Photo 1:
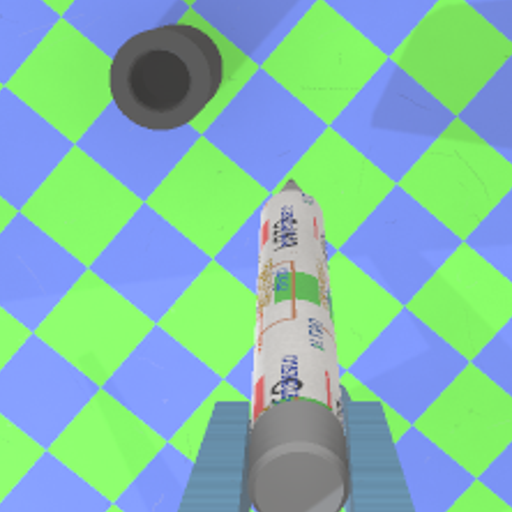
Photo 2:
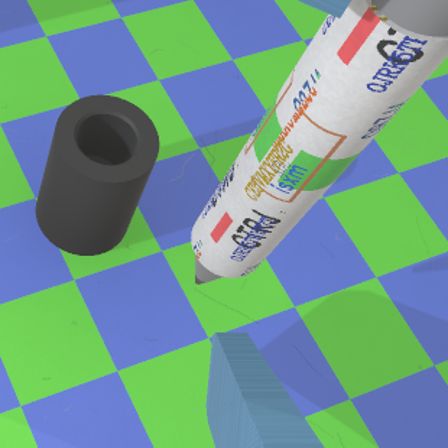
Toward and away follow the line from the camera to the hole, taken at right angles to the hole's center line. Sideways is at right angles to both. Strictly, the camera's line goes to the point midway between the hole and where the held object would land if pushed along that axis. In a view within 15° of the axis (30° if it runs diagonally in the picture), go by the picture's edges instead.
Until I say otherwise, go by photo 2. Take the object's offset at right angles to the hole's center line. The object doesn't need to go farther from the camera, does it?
Yes, it does.

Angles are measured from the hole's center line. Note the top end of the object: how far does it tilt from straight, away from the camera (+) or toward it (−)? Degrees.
-9°

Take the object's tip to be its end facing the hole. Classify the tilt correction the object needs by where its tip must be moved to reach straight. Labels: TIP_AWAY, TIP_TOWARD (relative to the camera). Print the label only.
TIP_TOWARD

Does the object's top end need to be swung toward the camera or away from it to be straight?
The top end needs to be swung away from the camera.

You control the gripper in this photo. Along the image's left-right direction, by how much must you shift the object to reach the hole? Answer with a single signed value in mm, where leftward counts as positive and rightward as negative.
+32.4 mm
